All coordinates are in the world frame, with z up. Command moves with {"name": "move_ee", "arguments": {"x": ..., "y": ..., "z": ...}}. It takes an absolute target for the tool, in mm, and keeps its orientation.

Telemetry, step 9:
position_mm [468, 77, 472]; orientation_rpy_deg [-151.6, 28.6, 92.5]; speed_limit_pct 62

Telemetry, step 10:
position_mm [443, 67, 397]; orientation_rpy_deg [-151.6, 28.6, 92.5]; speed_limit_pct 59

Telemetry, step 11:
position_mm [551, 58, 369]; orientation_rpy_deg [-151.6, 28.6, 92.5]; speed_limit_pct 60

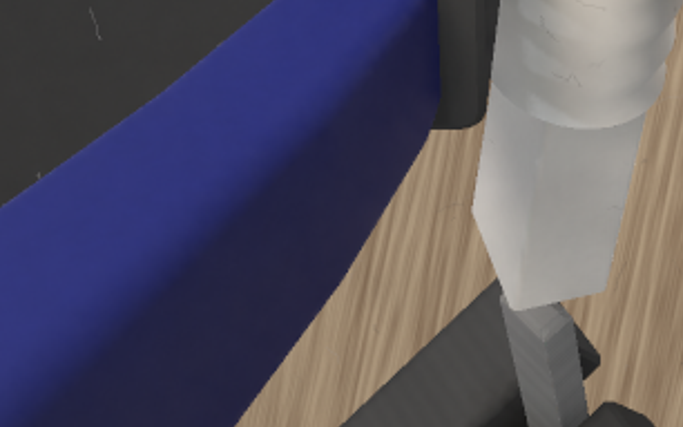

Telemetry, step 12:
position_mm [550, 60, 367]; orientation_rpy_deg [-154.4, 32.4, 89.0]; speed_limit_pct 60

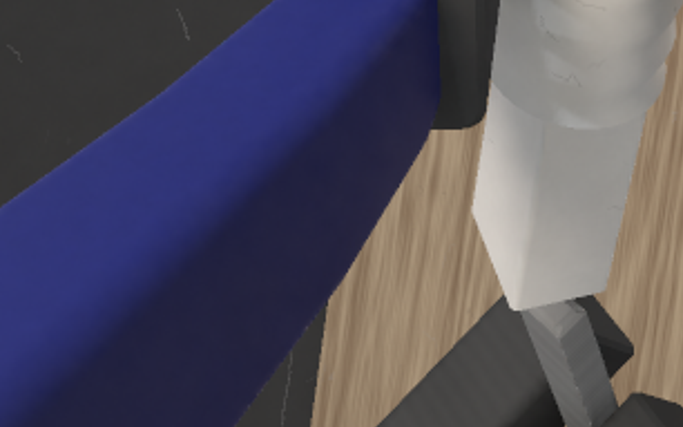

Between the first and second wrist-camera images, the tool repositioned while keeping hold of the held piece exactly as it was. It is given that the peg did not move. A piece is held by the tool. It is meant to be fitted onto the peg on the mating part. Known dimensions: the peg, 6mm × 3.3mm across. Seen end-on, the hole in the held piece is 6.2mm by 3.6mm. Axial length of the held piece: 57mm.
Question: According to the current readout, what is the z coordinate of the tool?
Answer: 367

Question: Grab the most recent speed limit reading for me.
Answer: 60%

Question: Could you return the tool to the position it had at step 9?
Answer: {"name": "move_ee", "arguments": {"x": 468, "y": 77, "z": 472}}
